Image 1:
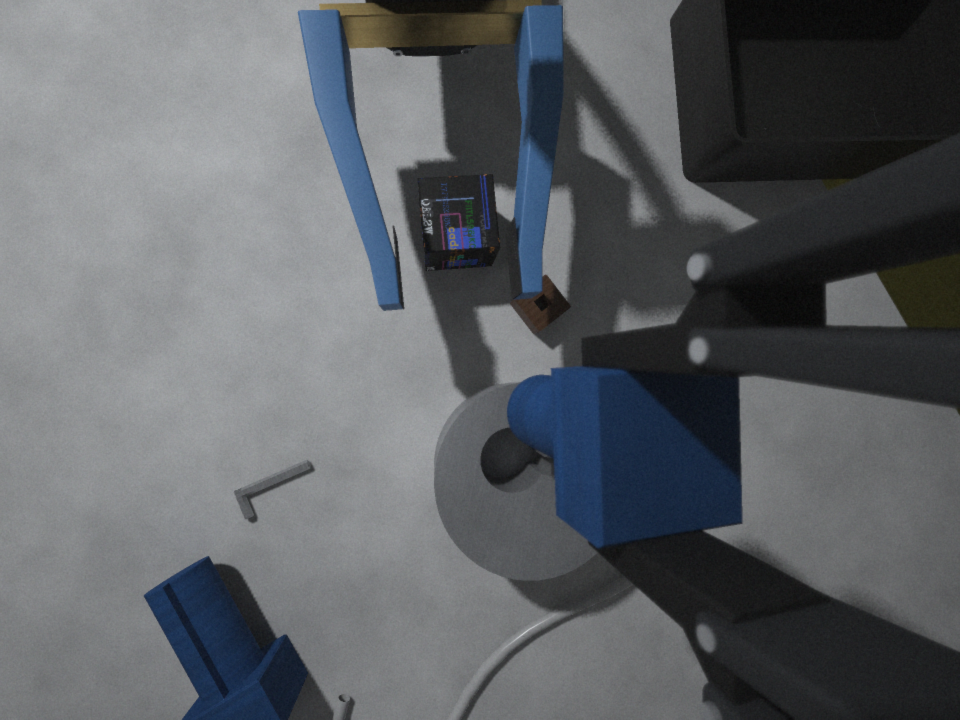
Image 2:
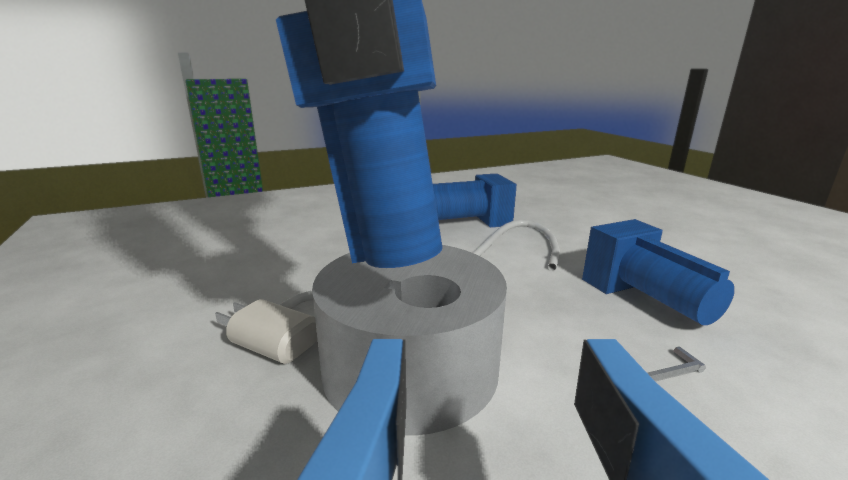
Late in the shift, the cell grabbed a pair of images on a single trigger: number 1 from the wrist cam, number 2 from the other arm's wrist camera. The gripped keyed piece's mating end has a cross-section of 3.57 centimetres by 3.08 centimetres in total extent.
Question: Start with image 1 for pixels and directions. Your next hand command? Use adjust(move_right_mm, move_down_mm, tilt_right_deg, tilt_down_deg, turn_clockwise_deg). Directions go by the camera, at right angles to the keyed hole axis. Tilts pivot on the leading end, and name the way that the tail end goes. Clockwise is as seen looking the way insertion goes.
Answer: adjust(-7.3, 24.9, -10, -4, 15)
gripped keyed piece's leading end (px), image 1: (541, 410)
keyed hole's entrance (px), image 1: (512, 459)
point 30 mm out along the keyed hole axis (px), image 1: (524, 470)
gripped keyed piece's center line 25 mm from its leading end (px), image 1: (567, 419)
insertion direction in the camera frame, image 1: [-0.10, 0.05, 0.99]
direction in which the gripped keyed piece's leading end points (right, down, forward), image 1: [-0.27, -0.02, 0.96]
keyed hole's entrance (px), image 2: (427, 290)
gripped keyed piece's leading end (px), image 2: (404, 252)
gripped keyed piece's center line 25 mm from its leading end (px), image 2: (392, 191)
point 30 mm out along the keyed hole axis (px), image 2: (428, 231)
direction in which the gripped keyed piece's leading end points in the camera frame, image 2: [0.16, 0.94, 0.30]
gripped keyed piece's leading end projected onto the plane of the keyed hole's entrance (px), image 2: (404, 318)
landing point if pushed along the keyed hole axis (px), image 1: (527, 407)
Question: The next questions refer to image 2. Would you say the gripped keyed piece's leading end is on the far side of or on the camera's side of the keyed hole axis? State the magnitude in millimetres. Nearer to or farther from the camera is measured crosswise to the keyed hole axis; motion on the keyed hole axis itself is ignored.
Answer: 23.9 mm to the camera's side
